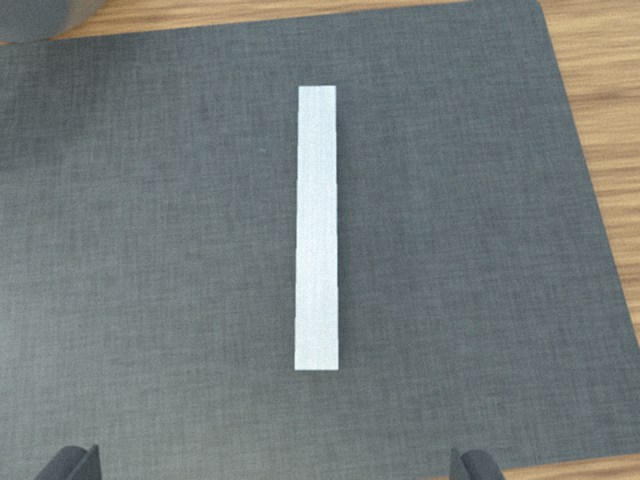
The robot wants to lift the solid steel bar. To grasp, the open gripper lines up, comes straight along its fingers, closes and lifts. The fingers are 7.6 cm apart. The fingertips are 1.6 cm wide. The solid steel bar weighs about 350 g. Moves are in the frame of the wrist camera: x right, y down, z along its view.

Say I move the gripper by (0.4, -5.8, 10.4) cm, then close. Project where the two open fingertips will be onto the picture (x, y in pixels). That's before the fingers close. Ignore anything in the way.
(227, 226) and (388, 227)

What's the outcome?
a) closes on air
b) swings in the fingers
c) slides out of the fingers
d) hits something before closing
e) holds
e

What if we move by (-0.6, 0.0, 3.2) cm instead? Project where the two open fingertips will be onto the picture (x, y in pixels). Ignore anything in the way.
(140, 413) and (396, 416)

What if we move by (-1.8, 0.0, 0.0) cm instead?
(19, 475) and (365, 479)

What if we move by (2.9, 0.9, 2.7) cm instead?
(254, 453) and (521, 456)
